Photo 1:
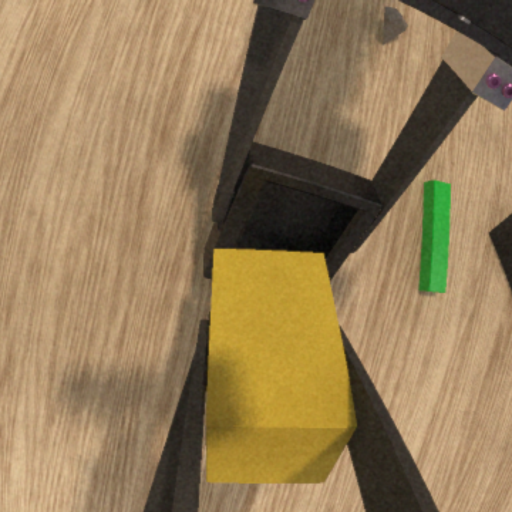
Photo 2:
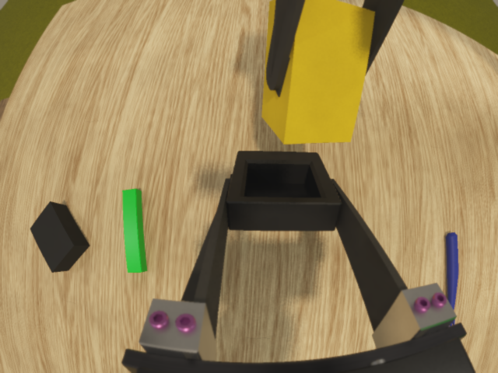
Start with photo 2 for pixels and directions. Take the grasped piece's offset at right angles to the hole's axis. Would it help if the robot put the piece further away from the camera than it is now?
No
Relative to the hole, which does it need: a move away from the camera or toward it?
toward
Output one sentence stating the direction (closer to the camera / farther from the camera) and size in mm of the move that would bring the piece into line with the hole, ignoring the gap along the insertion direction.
Move it 11.3 mm closer to the camera.
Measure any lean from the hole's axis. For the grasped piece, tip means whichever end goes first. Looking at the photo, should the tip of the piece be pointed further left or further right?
It should be pointed further right.
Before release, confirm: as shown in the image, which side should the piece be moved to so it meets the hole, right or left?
Left
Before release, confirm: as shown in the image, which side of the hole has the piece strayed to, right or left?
Right
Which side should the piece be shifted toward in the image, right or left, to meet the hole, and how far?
Left, 11.6 mm
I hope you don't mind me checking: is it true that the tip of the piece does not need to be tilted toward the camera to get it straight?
No
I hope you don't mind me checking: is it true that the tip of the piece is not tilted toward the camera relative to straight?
Yes
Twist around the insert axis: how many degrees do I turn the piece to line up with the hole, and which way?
16°, clockwise
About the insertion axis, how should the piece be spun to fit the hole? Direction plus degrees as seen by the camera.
CW 16°
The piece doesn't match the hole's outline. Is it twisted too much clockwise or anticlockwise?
anticlockwise
